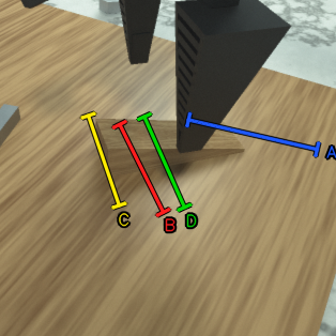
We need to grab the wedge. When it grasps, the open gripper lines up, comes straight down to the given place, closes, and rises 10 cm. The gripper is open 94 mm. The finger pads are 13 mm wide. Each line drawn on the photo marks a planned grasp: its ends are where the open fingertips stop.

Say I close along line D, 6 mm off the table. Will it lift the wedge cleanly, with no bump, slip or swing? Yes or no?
Yes
